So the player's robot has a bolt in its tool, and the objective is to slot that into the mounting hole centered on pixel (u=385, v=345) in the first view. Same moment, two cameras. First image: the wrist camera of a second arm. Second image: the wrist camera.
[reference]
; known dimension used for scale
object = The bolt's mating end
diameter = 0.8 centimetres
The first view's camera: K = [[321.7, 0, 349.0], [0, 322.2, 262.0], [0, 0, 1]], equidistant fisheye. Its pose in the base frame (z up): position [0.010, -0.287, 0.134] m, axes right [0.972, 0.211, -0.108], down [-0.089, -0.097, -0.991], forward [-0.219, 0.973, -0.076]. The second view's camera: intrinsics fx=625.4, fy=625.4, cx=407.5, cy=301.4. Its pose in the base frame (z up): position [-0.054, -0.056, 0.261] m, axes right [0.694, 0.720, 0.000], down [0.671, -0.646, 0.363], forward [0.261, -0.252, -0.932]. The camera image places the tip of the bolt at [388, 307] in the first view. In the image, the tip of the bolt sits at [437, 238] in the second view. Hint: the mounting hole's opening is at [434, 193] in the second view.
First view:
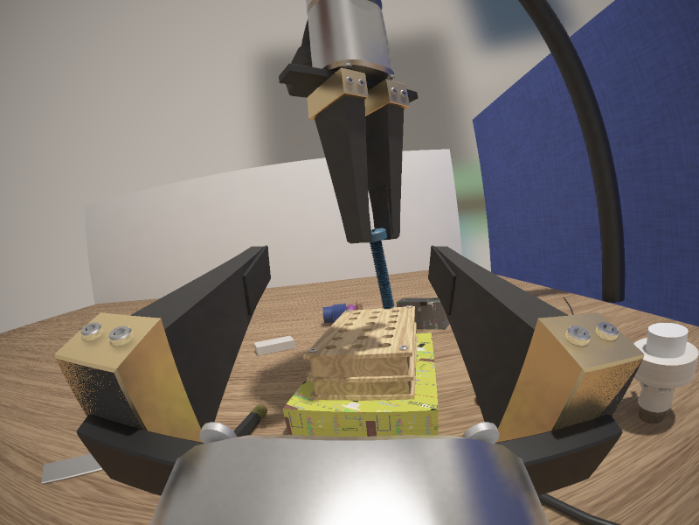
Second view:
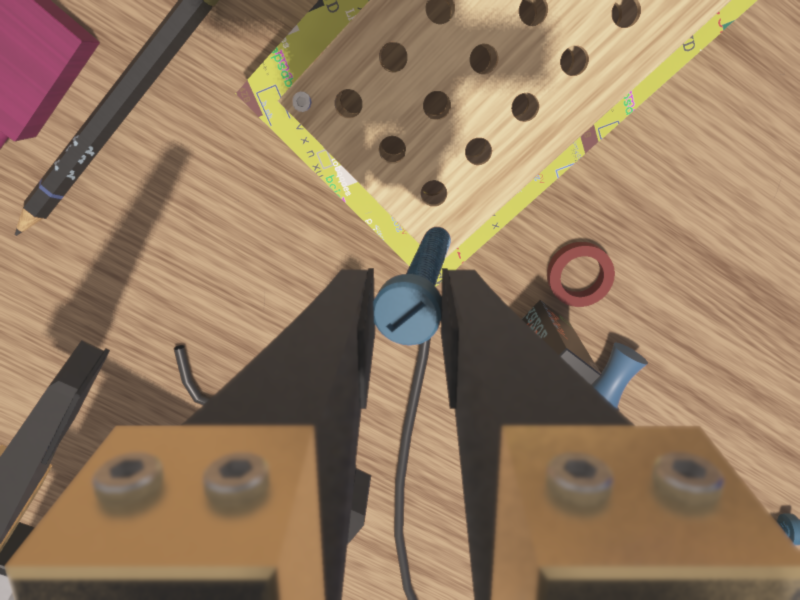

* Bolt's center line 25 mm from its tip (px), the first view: [381, 270]
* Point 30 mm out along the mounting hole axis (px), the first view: [381, 303]
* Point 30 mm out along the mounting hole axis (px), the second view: [438, 215]
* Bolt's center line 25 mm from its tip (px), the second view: [424, 271]
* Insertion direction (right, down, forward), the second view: [0.00, -0.36, 0.93]
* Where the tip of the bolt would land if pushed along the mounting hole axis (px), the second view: [433, 216]
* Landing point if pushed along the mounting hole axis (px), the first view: [392, 347]
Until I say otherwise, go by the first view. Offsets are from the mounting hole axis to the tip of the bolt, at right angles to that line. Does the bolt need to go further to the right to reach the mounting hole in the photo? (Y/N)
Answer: N
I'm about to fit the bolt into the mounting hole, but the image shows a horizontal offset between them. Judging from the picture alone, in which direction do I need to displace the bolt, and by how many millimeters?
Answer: Left, 5 mm.
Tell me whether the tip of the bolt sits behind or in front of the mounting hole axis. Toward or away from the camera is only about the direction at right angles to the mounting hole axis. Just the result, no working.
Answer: In front
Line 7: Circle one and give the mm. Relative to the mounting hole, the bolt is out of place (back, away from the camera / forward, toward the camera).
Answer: Forward, toward the camera, 6 mm
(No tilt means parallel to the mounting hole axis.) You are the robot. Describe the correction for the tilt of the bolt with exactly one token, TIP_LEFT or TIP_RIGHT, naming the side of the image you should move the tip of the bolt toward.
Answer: TIP_LEFT
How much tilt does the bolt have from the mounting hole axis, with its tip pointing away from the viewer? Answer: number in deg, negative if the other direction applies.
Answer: 9
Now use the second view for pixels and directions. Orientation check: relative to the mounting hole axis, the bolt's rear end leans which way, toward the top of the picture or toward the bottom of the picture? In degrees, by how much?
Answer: 4° down
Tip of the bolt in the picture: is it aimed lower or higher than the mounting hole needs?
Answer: higher
